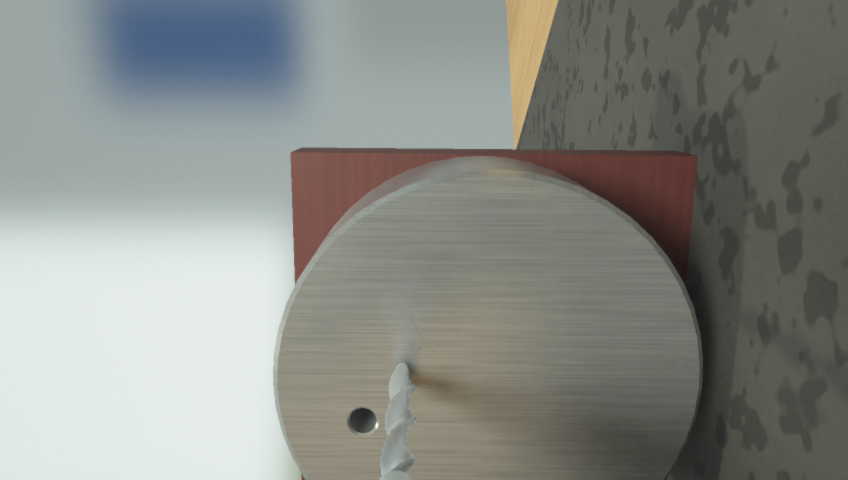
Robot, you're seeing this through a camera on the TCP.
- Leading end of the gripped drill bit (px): (403, 375)

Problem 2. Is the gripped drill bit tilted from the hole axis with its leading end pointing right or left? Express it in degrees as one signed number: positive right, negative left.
-0.1
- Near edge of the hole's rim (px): (364, 409)
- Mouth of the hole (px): (362, 421)
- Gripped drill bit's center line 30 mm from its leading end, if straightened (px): (396, 467)

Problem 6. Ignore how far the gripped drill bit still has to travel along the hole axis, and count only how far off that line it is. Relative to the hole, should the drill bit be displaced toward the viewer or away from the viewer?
Away from the viewer

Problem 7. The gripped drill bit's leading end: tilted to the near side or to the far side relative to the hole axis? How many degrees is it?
Far side, 1.6°

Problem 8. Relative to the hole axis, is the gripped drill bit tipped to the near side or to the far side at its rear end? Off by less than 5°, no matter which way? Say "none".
none
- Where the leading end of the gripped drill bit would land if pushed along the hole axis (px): (403, 372)
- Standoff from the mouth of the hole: 1.2 mm
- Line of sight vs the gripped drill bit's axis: 22.2°
